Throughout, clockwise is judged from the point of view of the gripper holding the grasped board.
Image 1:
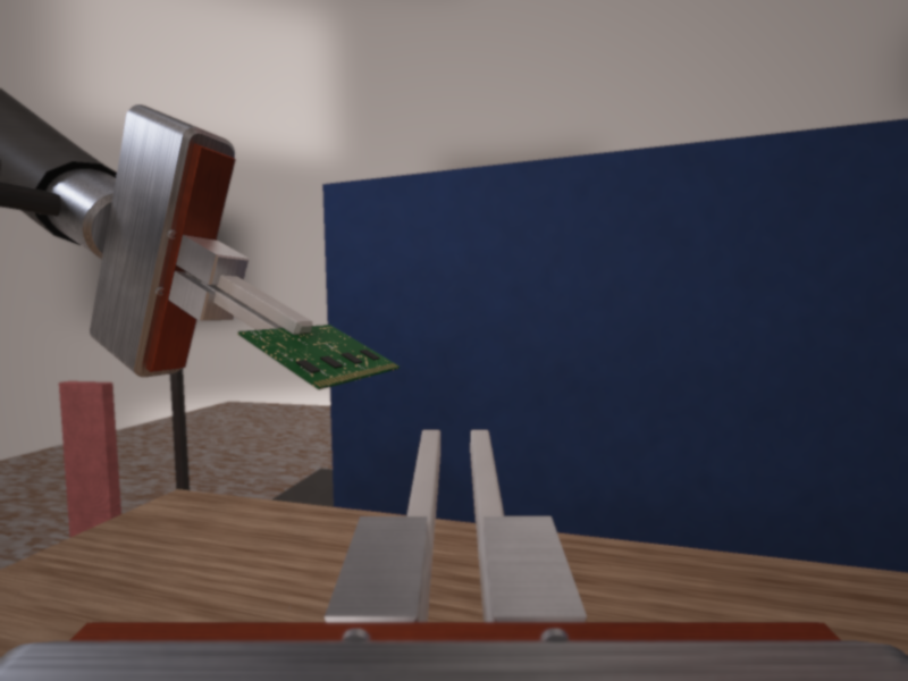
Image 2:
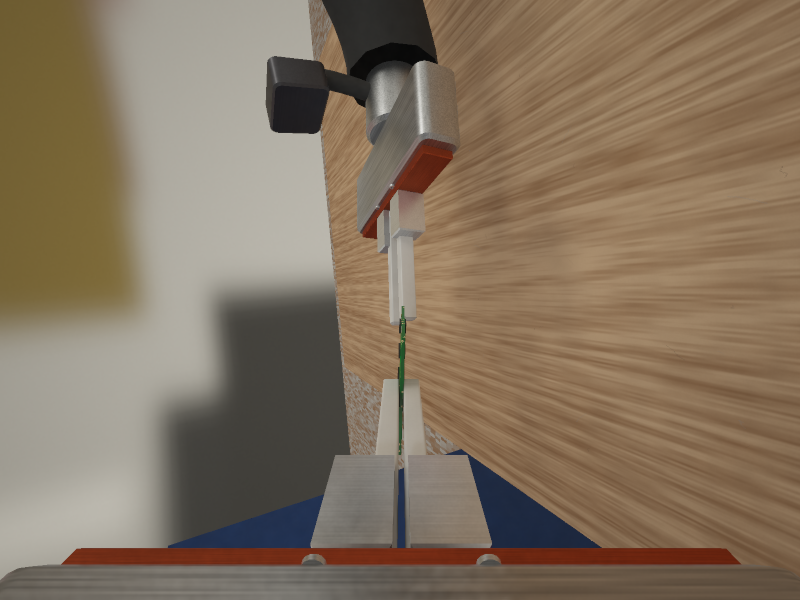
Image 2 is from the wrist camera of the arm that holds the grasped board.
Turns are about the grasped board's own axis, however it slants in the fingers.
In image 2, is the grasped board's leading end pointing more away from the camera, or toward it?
Away
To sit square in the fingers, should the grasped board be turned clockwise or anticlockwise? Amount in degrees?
2° anticlockwise
